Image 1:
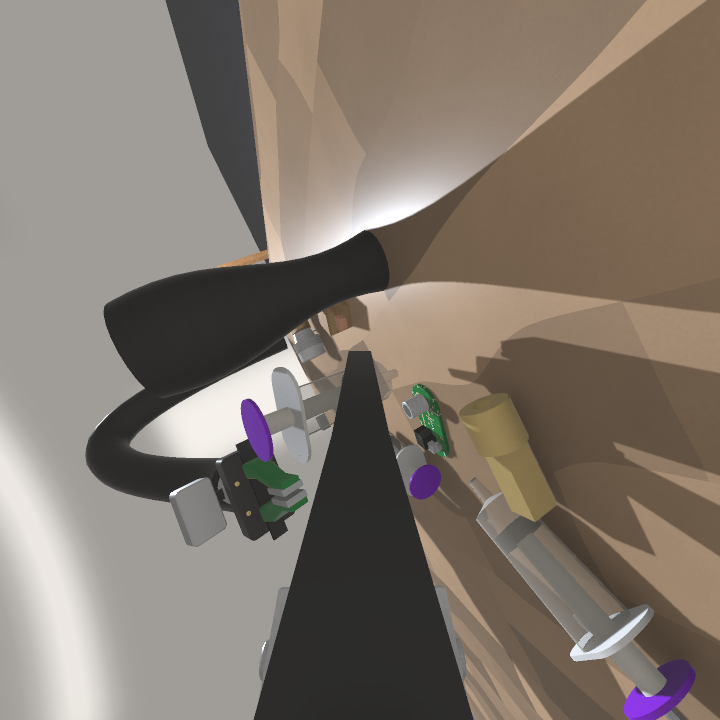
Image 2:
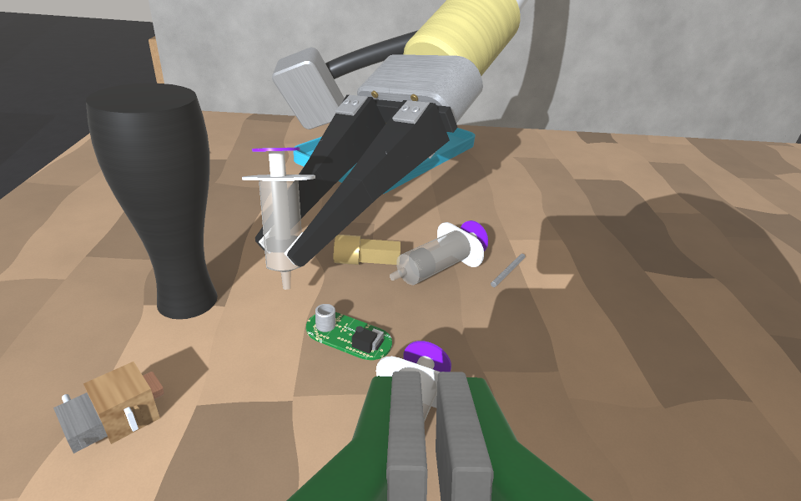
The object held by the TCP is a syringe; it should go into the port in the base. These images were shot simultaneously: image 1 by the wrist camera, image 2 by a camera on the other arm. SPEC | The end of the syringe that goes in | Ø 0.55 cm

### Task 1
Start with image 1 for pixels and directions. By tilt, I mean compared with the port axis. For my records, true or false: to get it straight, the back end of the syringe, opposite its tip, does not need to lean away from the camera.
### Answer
False
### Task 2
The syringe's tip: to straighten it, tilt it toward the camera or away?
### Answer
Toward, by 22°.
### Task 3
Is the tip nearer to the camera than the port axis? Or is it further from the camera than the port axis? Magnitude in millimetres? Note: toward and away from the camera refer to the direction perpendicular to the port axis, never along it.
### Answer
nearer, 17.7 mm
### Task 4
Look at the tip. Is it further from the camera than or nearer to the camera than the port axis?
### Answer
nearer
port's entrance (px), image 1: (407, 410)
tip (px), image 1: (395, 372)
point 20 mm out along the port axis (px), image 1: (377, 427)
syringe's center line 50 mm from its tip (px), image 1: (317, 405)
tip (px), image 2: (287, 288)
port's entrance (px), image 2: (325, 309)
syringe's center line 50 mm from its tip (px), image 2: (280, 201)
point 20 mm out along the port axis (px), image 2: (324, 280)
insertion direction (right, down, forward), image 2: [-0.07, 0.83, 0.55]
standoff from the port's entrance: 1.8 mm
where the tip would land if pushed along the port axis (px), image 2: (287, 290)
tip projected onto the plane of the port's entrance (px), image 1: (398, 371)
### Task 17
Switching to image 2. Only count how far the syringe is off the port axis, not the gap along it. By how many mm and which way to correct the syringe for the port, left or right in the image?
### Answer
20.6 mm right
